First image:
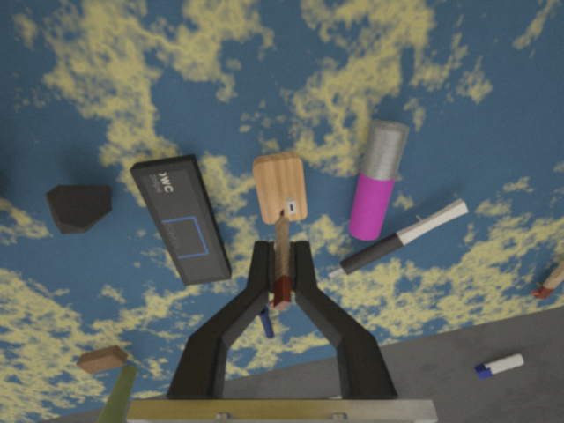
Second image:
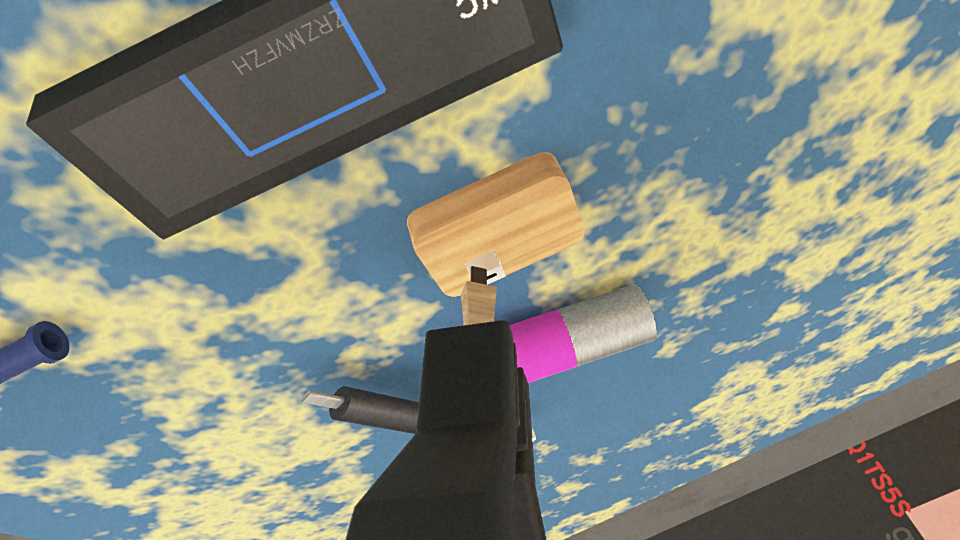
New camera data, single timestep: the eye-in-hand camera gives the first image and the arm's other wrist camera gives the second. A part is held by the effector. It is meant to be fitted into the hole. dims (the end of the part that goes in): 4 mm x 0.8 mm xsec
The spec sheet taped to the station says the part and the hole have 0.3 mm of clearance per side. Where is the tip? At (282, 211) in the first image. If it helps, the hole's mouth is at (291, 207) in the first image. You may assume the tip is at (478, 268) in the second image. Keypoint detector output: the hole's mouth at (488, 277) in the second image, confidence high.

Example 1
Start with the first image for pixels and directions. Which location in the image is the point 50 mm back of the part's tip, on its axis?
(282, 298)

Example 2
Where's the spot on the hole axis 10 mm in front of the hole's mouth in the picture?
(293, 218)

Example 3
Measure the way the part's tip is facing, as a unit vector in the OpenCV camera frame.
[0.00, -0.75, 0.67]

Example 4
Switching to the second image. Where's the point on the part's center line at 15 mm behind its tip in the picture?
(478, 319)

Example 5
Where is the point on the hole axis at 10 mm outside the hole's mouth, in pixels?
(500, 309)

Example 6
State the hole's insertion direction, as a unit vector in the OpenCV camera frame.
[-0.26, -0.73, 0.63]

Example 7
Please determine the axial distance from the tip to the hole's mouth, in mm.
1 mm

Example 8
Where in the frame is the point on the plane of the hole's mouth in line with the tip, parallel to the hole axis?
(478, 266)

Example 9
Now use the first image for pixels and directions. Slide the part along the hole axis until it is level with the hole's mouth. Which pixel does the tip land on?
(281, 210)

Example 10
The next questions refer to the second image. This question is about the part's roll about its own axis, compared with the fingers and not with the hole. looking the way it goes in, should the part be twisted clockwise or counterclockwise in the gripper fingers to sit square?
counterclockwise

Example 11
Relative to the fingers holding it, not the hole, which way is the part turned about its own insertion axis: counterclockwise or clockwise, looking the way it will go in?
Clockwise

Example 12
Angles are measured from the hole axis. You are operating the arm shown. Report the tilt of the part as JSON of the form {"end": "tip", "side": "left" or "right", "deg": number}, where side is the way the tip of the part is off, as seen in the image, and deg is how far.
{"end": "tip", "side": "right", "deg": 15}

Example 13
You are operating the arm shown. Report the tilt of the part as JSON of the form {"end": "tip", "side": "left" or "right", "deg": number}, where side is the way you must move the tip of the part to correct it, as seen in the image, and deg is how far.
{"end": "tip", "side": "left", "deg": 15}

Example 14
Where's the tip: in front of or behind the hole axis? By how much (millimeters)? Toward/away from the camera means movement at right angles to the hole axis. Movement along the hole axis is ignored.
in front, 5 mm

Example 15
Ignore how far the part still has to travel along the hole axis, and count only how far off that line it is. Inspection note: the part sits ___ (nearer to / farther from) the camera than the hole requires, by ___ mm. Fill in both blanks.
Nearer to, 5 mm

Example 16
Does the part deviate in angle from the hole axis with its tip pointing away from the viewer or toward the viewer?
away

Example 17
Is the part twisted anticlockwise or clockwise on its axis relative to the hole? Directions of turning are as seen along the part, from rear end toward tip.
clockwise

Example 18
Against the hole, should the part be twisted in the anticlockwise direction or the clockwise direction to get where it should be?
anticlockwise

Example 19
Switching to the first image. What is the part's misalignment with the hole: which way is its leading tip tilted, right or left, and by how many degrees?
Right, 6 degrees

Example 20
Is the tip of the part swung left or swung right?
It's swung right.

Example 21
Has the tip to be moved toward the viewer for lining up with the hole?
yes

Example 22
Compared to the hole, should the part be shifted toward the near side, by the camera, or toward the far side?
Toward the near side, 1 mm.
